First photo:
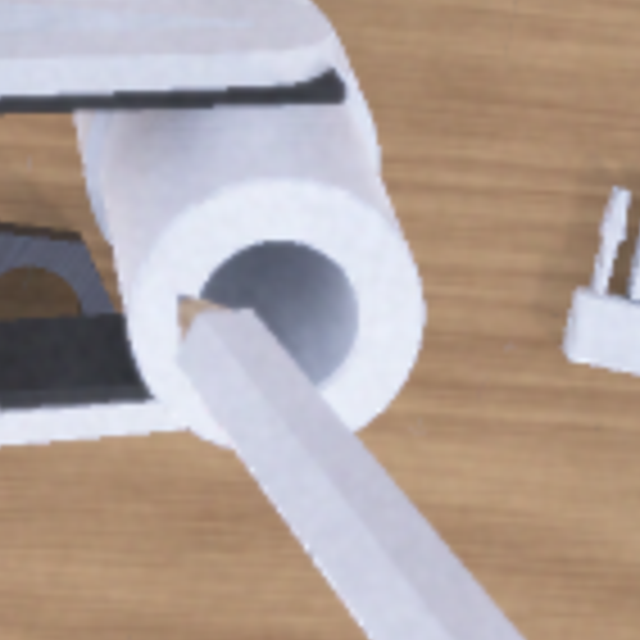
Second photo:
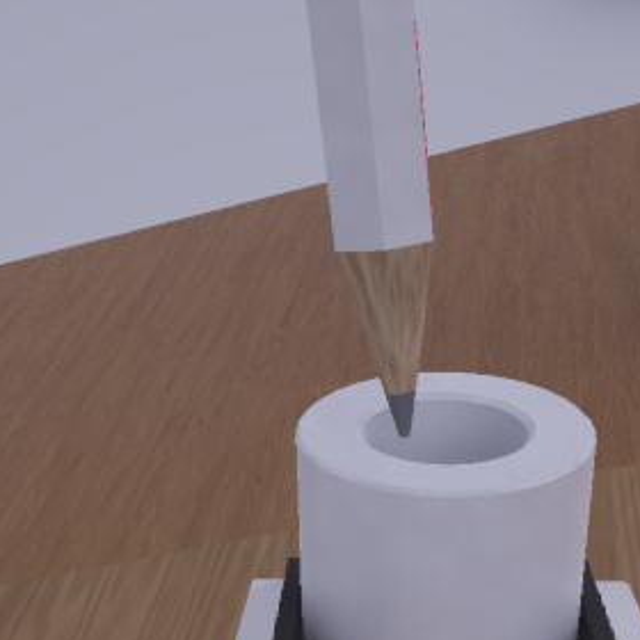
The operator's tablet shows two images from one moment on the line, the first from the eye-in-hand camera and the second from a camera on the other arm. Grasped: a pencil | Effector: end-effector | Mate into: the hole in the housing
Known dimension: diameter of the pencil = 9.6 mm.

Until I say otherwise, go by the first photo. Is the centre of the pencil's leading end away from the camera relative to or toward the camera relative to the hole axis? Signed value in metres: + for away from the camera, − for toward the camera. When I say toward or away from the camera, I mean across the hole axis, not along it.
-0.0063
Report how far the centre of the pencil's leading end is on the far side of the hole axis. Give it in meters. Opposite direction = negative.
-0.0063
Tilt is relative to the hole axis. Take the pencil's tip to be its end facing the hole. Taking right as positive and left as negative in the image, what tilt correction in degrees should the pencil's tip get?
9°
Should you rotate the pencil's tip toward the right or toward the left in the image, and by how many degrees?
Toward the right, 9°
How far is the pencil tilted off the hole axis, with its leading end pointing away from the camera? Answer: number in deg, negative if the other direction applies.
4
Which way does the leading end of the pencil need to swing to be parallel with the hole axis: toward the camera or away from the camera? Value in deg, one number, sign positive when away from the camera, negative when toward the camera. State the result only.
-4
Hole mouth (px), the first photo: (278, 322)
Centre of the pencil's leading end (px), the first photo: (181, 298)
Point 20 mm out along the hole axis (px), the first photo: (305, 413)
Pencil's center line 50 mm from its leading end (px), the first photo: (326, 486)
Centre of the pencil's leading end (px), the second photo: (404, 436)
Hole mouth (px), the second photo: (445, 426)
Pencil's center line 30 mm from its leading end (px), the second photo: (368, 78)
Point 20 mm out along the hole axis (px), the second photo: (451, 219)
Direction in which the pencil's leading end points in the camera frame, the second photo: [0.12, 0.90, 0.41]
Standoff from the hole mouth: 0.0033 m
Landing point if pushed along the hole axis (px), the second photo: (404, 469)
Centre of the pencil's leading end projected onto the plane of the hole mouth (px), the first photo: (177, 283)
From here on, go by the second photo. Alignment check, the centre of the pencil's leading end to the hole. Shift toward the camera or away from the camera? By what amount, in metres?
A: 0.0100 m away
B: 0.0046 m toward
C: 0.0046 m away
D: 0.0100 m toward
A
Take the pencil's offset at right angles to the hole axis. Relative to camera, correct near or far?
Far
